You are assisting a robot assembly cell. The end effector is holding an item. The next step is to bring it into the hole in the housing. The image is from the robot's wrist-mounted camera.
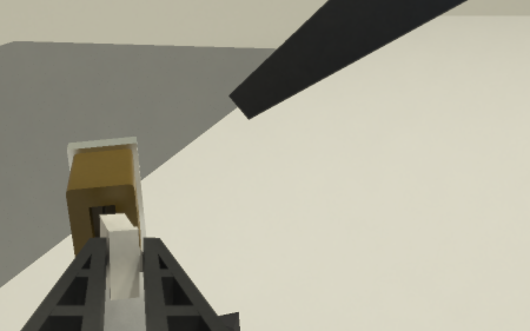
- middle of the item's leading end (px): [112, 242]
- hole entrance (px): [105, 232]
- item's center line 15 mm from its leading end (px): [122, 260]
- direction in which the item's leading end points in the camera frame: [-0.18, -0.10, 0.98]
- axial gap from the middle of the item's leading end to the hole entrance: 5.8 mm
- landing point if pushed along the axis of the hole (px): [112, 231]
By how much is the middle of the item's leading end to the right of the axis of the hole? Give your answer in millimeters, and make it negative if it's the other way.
2.1
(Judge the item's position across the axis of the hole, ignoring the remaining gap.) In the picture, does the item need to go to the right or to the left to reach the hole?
It needs to go to the left.
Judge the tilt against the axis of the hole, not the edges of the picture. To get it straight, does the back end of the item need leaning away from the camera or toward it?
Away from the camera
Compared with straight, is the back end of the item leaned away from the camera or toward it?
Toward the camera
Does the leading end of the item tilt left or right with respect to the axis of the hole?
left
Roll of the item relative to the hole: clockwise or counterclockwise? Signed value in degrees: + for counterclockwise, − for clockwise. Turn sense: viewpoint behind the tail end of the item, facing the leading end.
-6
